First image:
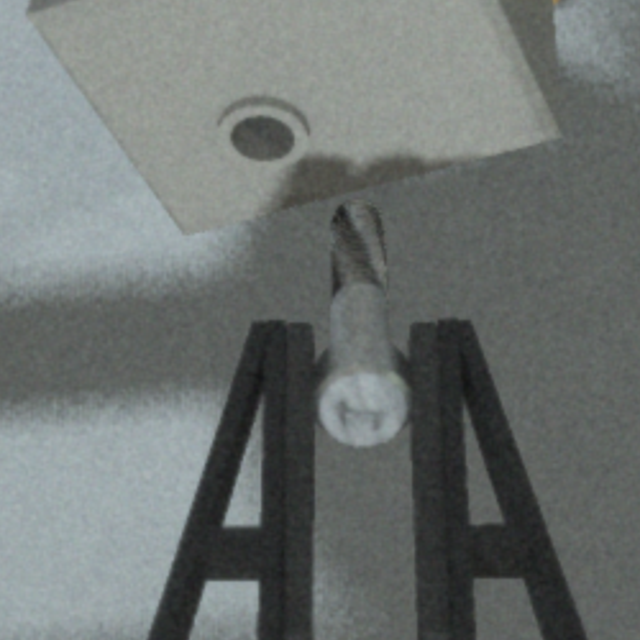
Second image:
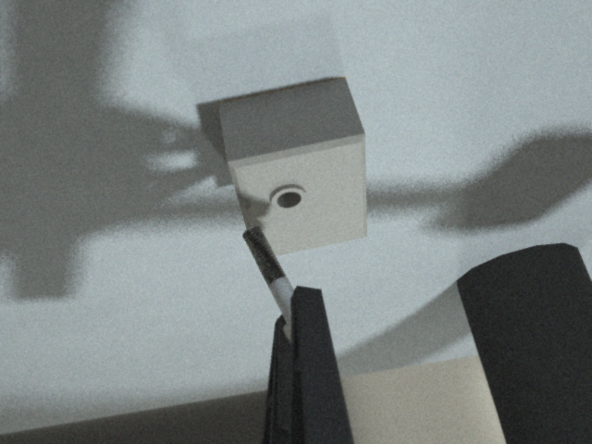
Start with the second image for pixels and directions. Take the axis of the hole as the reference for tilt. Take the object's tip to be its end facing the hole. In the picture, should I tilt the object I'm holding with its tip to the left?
No

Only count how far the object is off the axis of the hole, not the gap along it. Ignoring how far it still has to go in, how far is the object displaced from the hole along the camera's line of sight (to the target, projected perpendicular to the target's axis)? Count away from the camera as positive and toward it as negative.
+5.4 mm

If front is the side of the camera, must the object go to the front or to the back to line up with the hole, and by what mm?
To the front, 5.4 mm.

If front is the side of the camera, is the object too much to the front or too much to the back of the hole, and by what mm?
Too much to the back, 5.4 mm.

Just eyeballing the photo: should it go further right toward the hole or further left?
It should go further right.

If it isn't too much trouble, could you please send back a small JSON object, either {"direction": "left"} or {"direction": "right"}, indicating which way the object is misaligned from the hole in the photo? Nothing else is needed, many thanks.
{"direction": "left"}

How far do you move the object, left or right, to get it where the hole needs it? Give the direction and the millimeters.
10.3 mm right

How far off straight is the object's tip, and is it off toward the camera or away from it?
10°, toward the camera

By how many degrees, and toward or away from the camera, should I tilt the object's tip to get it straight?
10 degrees, away from the camera.
